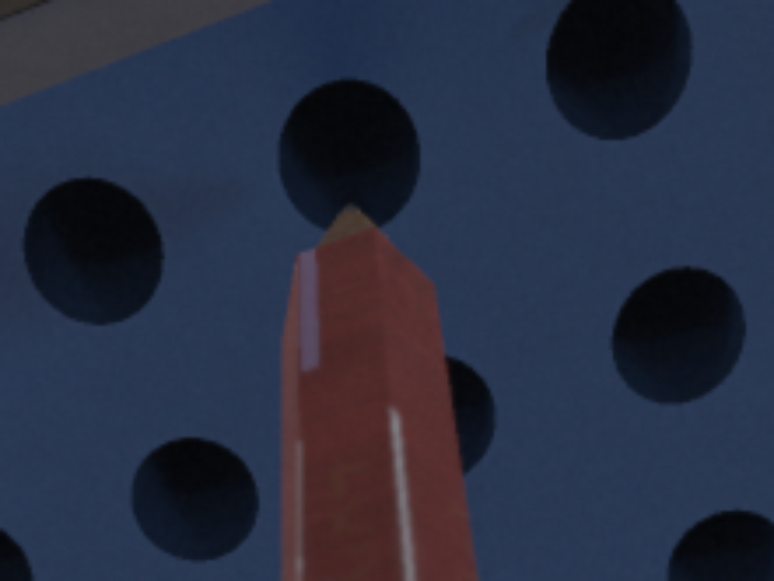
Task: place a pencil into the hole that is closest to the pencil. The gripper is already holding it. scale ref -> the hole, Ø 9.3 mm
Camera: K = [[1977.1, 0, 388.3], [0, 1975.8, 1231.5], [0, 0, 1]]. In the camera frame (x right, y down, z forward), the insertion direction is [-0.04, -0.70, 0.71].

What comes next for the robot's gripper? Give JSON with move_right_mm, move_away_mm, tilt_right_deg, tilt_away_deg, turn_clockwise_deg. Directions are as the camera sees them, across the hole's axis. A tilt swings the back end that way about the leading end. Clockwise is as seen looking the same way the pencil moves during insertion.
{"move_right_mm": 0.1, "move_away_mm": -0.1, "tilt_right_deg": 0, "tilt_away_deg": 0, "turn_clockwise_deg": 0}
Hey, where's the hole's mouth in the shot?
(349, 159)
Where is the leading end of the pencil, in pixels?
(350, 212)
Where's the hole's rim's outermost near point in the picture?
(343, 79)
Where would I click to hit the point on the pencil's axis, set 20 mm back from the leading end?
(359, 336)
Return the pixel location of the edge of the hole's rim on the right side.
(420, 153)
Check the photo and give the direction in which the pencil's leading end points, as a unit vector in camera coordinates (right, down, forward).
[-0.04, -0.70, 0.71]
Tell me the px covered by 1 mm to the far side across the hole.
16.8
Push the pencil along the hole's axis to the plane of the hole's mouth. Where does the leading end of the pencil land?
(347, 160)
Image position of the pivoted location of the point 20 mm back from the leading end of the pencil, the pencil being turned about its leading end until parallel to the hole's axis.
(359, 335)
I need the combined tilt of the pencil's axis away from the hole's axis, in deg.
0
